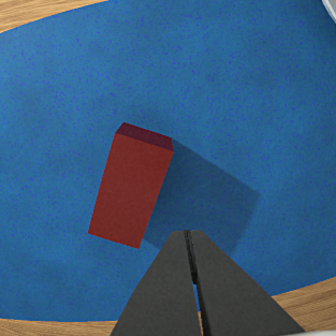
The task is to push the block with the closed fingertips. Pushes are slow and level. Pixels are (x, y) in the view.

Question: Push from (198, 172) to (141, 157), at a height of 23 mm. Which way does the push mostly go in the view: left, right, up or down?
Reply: left

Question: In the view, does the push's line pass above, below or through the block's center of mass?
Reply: Above it

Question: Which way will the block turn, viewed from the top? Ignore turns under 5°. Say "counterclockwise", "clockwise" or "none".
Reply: counterclockwise
